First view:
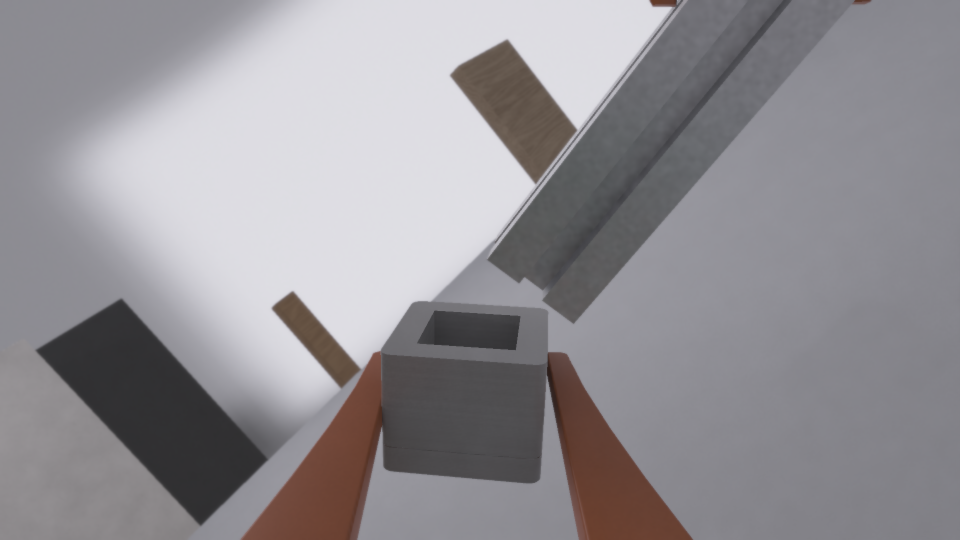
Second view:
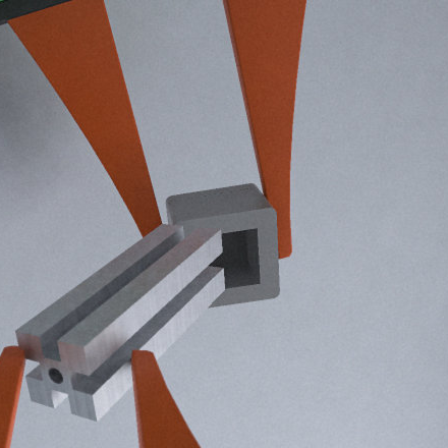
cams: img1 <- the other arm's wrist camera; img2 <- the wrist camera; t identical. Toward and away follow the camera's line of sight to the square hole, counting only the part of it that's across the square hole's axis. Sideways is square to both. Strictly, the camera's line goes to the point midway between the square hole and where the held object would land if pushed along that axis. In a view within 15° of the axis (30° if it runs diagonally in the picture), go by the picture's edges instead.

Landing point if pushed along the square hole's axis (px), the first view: (529, 352)
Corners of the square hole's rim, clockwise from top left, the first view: (434, 310), (520, 315), (515, 350), (416, 343)
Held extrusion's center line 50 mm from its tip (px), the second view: (104, 333)
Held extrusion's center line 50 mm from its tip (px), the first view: (708, 60)
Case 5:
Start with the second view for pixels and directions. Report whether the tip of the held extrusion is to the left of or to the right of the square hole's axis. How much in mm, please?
Left, 10 mm
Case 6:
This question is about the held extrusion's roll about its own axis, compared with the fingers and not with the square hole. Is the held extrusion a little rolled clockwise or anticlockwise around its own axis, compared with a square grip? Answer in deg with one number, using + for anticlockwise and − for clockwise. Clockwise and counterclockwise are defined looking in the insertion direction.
13
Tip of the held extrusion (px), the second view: (193, 256)
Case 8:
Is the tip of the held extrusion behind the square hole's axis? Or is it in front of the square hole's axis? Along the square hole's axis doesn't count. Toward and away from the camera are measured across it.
In front
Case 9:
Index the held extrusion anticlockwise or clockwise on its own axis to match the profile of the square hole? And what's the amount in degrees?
Anticlockwise, 1°
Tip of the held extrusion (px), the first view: (533, 275)
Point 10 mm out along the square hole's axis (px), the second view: (234, 273)
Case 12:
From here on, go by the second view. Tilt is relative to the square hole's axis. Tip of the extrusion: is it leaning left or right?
Right.
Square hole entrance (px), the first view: (471, 328)
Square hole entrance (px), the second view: (228, 261)
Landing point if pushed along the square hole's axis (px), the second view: (186, 236)
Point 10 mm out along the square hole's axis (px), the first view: (472, 286)
